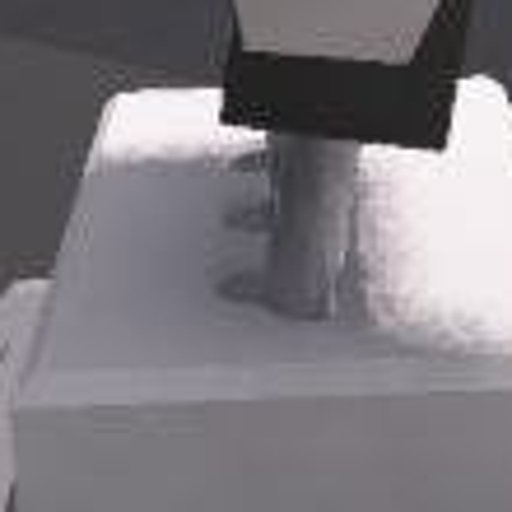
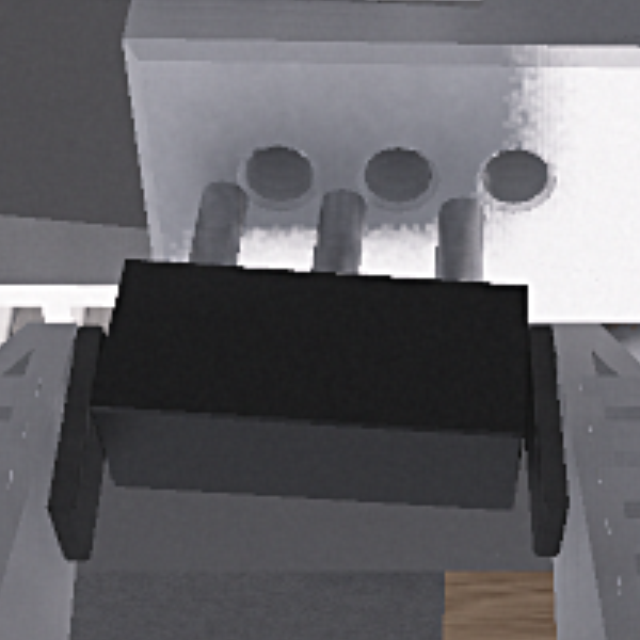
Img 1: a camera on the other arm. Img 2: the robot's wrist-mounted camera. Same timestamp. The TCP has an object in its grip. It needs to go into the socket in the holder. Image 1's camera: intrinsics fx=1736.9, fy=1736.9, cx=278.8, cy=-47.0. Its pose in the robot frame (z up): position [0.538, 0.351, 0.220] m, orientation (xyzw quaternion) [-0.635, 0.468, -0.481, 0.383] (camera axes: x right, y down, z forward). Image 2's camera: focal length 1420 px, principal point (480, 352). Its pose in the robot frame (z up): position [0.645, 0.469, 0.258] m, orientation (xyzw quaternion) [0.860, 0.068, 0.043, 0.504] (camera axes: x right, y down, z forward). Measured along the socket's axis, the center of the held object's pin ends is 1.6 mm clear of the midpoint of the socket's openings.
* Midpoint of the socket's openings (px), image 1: (269, 210)
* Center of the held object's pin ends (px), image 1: (297, 216)
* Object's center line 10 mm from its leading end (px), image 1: (317, 82)
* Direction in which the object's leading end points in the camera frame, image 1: [-0.13, 0.94, 0.30]
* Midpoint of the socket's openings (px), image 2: (398, 179)
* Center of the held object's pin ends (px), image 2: (344, 205)
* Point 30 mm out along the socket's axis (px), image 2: (401, 389)
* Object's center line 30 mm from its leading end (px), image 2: (311, 456)
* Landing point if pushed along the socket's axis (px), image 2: (344, 195)
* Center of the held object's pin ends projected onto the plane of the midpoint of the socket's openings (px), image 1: (298, 238)
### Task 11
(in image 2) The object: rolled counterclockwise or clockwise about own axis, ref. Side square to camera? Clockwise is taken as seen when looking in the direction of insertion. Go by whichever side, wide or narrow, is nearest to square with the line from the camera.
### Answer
Counterclockwise
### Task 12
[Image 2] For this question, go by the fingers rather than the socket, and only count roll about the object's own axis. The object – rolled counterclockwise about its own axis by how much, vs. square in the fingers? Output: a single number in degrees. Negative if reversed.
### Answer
0
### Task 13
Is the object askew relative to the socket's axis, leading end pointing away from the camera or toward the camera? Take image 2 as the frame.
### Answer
Toward
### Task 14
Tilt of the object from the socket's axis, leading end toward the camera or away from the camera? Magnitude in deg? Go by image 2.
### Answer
Toward, 10°
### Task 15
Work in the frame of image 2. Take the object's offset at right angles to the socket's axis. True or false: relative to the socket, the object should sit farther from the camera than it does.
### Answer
False
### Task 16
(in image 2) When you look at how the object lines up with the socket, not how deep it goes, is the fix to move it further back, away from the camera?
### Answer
No
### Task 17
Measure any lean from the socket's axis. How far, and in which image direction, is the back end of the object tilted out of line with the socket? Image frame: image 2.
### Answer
5° to the left
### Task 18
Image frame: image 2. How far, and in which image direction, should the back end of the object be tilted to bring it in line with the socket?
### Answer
5° to the right
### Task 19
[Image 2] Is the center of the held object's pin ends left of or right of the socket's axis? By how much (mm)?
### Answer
Left, 5 mm
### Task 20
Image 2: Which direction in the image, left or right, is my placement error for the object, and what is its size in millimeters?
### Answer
Left, 5 mm
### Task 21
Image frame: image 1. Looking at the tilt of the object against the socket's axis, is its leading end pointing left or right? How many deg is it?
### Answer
Left, 10°
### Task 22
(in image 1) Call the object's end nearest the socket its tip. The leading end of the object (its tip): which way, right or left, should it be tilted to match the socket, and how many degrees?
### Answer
Right, 10°
